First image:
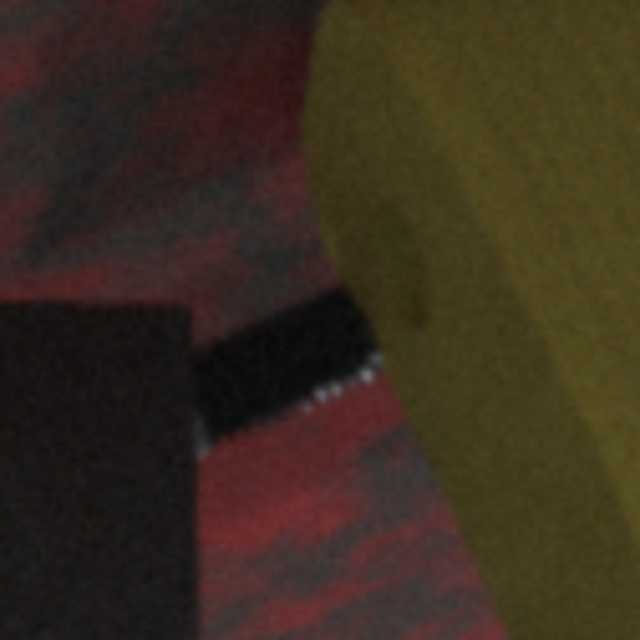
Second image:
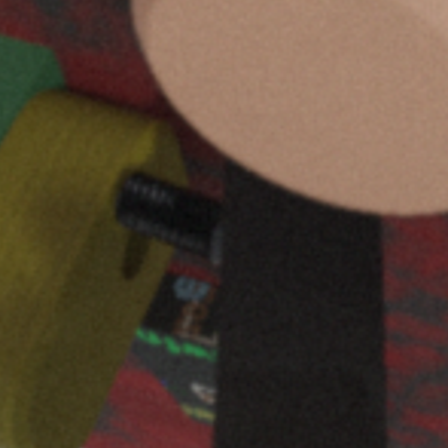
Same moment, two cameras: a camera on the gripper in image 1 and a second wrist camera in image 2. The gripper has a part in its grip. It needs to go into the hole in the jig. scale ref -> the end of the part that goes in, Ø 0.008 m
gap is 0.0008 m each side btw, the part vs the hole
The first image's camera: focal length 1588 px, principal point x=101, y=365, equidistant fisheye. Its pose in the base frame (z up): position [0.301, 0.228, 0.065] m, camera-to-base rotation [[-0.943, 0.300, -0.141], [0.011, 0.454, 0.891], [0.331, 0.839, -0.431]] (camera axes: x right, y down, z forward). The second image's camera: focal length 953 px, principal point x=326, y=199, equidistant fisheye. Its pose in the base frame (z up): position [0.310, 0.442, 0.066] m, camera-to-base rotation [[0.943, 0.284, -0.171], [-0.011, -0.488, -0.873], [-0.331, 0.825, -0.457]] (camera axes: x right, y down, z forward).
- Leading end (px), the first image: x=358, y=328
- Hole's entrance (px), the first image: x=399, y=263
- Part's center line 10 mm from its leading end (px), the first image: x=241, y=381
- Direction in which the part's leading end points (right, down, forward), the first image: [0.91, -0.40, 0.11]
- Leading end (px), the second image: x=129, y=198
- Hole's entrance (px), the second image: x=137, y=249
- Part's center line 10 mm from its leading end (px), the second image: x=194, y=222
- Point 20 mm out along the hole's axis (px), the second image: x=267, y=292
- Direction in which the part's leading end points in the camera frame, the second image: [-0.91, -0.31, 0.27]
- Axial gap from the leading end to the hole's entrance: 0.5 mm
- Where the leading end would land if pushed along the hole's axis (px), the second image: x=125, y=197
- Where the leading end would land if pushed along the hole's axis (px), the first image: x=365, y=326
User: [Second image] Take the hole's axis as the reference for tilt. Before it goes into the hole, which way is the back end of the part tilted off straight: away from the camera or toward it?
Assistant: The back end is tilted 6° toward the camera.
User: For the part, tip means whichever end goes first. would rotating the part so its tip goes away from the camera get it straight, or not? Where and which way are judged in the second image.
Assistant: no
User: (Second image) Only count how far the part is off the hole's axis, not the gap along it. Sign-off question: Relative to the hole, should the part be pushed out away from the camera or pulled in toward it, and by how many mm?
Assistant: Out away from the camera, 10.7 mm
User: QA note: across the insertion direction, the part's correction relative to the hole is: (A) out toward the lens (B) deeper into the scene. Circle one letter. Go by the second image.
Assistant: B
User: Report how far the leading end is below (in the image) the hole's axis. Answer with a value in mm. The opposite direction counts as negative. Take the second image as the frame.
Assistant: -6.3
